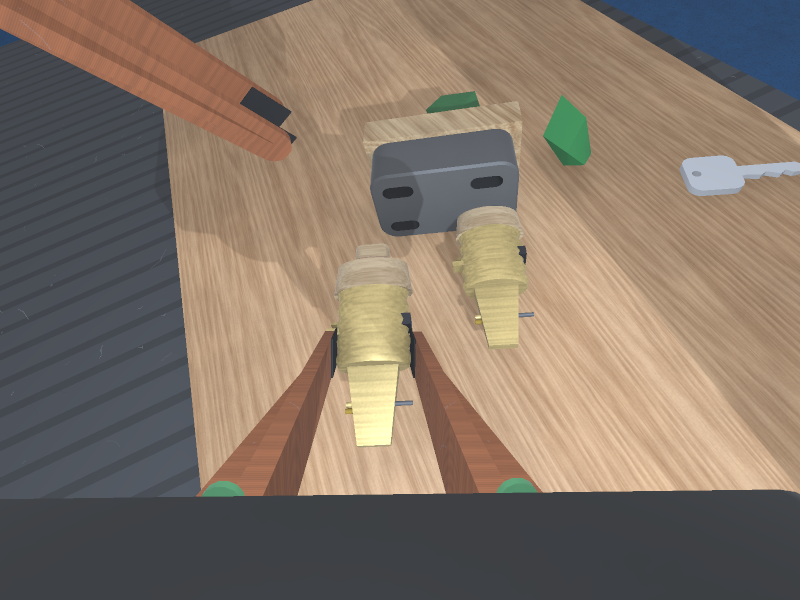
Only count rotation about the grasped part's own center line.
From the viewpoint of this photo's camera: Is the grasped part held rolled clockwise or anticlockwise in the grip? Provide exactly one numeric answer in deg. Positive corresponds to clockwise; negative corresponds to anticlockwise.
-8
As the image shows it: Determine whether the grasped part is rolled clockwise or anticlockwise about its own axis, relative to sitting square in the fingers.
anticlockwise
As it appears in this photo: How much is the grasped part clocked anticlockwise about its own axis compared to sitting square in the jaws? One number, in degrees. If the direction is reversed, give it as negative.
8
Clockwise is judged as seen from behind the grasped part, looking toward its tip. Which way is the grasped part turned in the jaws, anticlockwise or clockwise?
anticlockwise
